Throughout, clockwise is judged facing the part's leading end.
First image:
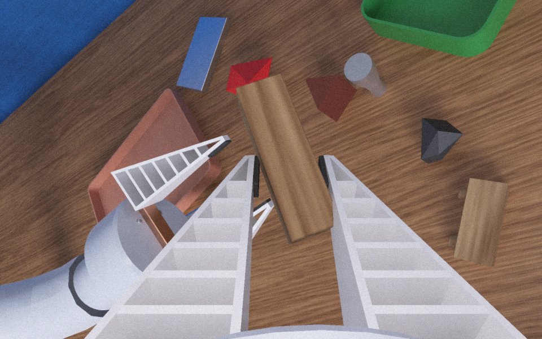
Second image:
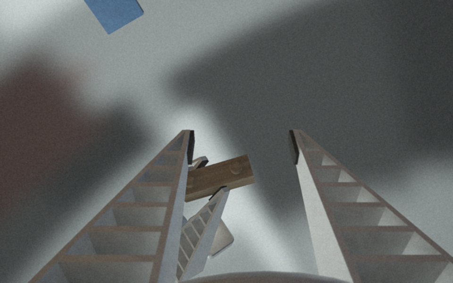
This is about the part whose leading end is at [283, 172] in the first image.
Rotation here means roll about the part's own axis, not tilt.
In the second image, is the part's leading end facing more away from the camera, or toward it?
toward
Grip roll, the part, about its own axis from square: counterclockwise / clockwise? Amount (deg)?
clockwise, 20 degrees
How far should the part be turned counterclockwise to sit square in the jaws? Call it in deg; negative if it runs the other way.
20
